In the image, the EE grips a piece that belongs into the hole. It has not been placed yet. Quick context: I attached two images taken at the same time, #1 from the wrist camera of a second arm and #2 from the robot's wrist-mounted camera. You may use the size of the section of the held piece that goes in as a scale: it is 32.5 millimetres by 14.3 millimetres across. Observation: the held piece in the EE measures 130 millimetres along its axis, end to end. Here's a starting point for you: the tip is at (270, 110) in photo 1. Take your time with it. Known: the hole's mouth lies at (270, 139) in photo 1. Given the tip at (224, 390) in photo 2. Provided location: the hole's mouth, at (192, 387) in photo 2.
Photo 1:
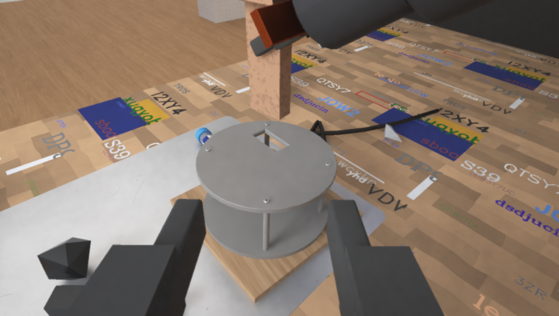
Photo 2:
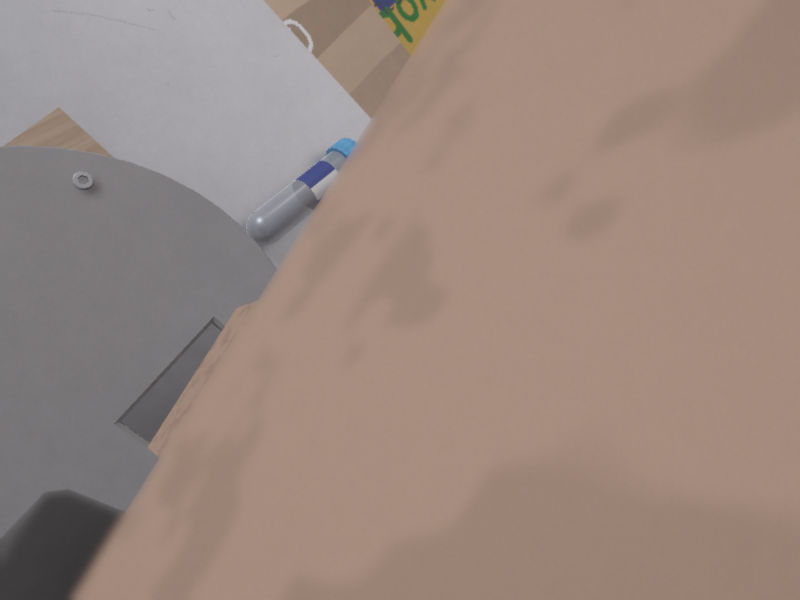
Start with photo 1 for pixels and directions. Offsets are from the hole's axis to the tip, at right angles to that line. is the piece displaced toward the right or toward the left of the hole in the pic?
toward the left

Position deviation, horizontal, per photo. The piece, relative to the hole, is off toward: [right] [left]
Left

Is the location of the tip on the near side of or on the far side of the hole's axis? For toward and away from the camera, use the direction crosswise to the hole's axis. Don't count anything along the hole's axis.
Far side

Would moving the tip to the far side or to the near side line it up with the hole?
Near side

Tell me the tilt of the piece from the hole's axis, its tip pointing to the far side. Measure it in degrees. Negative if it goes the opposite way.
-1

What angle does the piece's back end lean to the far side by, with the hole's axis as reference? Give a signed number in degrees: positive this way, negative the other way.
1

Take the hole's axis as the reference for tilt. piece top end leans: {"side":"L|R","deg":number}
{"side":"L","deg":2}

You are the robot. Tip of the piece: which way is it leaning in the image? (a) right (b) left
a

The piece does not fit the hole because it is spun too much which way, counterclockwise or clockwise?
counterclockwise

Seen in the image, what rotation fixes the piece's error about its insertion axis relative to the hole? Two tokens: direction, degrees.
clockwise 9
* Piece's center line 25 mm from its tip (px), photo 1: (269, 83)
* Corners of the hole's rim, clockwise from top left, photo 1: (253, 134), (265, 129), (288, 144), (276, 151)
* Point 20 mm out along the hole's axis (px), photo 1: (270, 121)
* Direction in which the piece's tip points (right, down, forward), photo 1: [-0.01, 0.79, 0.61]
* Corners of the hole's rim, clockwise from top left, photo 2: (214, 321), (254, 356), (168, 457), (120, 422)
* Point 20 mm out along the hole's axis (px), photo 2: (209, 392)
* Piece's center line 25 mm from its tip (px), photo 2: (262, 394)
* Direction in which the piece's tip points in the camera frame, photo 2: [-0.55, 0.12, 0.83]
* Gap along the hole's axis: 29.9 mm
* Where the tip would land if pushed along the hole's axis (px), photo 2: (196, 382)
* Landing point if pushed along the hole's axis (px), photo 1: (269, 138)

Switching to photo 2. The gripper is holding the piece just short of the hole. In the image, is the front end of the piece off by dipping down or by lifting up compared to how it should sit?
down

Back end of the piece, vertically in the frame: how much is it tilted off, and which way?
2°, up
